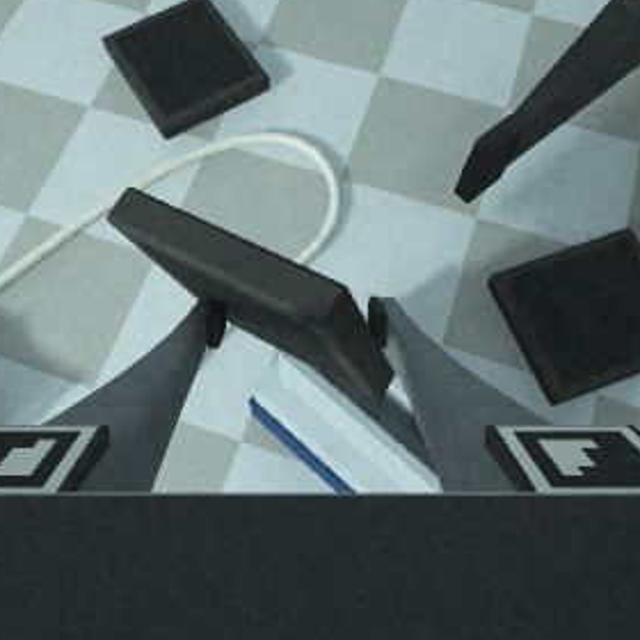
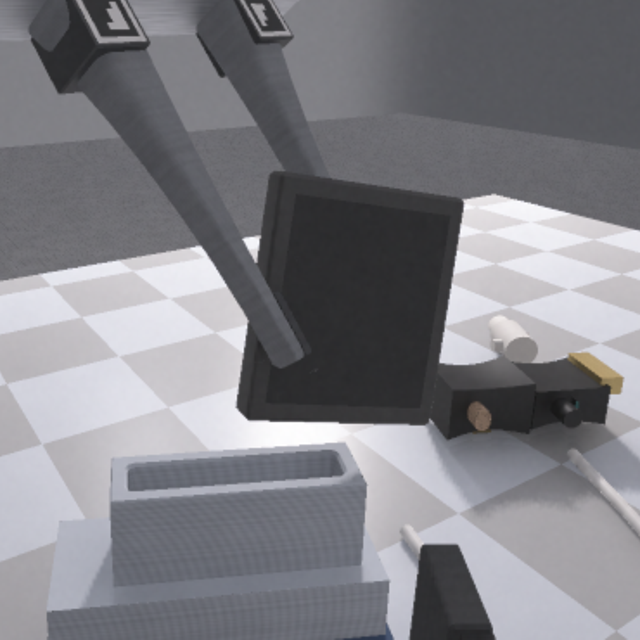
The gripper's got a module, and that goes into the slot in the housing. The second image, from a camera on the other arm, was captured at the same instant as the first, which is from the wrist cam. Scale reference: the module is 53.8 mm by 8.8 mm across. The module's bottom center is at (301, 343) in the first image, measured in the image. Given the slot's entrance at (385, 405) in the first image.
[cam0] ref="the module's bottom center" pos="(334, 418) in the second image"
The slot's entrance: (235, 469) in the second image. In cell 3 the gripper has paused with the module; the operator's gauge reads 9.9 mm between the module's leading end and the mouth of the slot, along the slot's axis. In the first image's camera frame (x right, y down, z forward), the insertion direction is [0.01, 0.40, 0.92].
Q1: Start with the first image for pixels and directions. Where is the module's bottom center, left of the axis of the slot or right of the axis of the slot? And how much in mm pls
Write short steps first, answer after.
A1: Bottom at (301, 343), slot at (385, 405)
Gap along the axis ≈ 9.9 mm
Pushed straight in, it lands at (301, 355)
Its miss has a component of 91.9 px left
Scale that way ≈ 3.6 px/mm
Offset = 91.9 / 3.6 = 25.5 mm
Answer: left, 25.5 mm
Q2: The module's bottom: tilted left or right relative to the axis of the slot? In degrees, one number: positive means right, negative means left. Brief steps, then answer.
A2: Bottom at (301, 343)
50 mm back along its center line: (237, 273)
If it were straight, that would be at (301, 260)
The difference has a component of 59.7 px left
At about 4.89 px/mm, that's 59.7 / 4.89 = 12.2 mm
Its rear end leans asin(12.2 / 50) = 14° that way, so its bottom points right
Answer: 14
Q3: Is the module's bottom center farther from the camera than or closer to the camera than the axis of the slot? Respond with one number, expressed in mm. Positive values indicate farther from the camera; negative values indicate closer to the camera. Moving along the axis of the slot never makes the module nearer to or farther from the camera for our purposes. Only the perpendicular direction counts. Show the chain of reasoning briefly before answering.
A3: The first image: bottom at (301, 343), slot at (385, 405)
The second image: bottom at (334, 418), slot at (235, 469)
Let g be the gap along the axis, d the offset away from the first image's camera, and s the offset to the right in the first image
s ≈ -25.5 mm
In the first image it looks 5.6 mm out along the axis: 0.28 g + 0.93 d + 0.23 s = 5.6
In the second image it looks 13.0 mm out along the axis: 0.82 g - 0.45 d - 0.36 s = 13.0
Solving: g = 9.8 mm, d = 9.4 mm
Answer: 9.4
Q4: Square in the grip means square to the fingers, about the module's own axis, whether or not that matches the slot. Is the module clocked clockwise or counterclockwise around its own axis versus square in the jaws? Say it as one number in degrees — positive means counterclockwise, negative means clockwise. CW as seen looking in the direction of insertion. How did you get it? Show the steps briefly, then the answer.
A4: Across its bottom, its midline runs from (295, 354) to (307, 333)
Square in the fingers, that would run from (301, 355) to (301, 331)
So it's rolled about 31° clockwise
Answer: -31
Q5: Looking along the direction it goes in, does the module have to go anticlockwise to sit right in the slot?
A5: No
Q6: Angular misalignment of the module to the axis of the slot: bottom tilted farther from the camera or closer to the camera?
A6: farther
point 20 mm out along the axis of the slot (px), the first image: (394, 385)
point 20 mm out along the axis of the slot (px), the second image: (236, 399)
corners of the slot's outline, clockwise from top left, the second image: (127, 465), (335, 450), (346, 473), (127, 490)
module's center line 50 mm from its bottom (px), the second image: (363, 230)
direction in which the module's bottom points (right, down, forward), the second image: [-0.14, 0.99, 0.05]
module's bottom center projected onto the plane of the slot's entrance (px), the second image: (333, 451)
